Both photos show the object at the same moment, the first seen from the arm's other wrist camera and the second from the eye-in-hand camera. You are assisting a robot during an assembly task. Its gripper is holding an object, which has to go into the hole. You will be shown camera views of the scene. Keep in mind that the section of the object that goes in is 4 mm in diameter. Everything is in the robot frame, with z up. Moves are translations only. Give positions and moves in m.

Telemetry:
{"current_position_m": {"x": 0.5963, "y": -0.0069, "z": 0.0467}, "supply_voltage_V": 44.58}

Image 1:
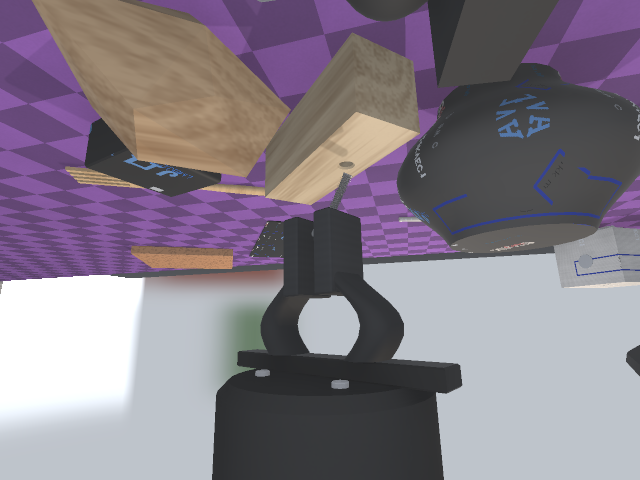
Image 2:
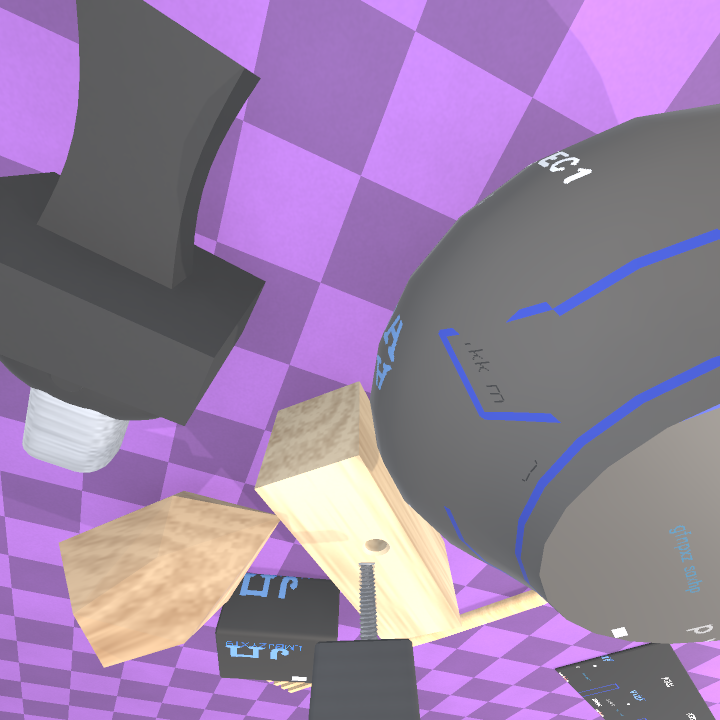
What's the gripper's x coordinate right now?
0.5963
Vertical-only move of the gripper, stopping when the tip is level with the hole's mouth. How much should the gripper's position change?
{"x": 0.0000, "y": 0.0000, "z": -0.0050}
